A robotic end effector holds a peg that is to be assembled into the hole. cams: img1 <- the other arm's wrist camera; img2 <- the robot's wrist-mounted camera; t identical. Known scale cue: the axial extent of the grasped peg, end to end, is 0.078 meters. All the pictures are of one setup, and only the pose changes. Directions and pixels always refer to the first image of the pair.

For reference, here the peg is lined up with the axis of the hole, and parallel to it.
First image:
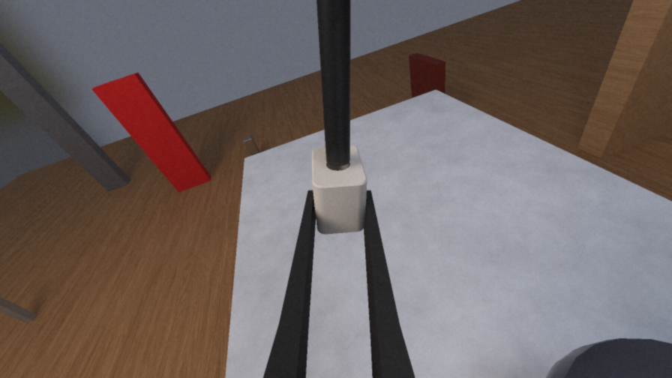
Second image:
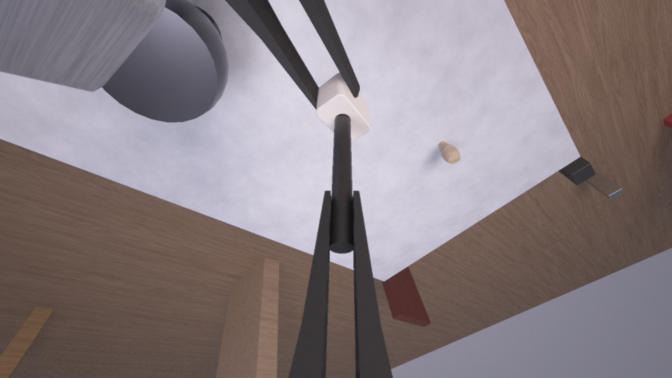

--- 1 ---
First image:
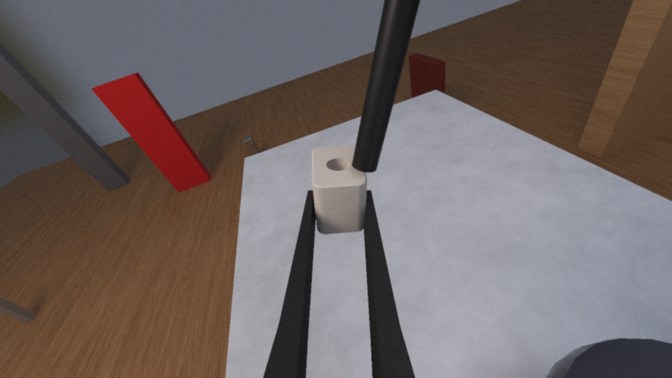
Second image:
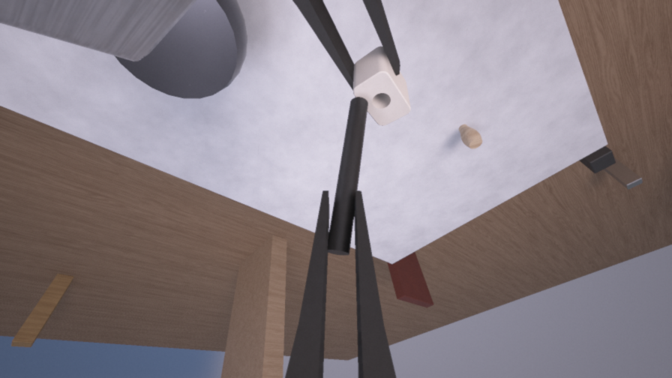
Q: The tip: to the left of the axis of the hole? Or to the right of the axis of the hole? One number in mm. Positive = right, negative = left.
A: 10.0
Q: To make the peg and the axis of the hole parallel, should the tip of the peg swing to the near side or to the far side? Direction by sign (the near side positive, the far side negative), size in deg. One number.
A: -6
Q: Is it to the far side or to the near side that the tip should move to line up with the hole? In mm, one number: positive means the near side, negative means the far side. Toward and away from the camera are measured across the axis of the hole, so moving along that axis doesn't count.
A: -5.8
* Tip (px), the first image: (364, 166)
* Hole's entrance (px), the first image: (338, 164)
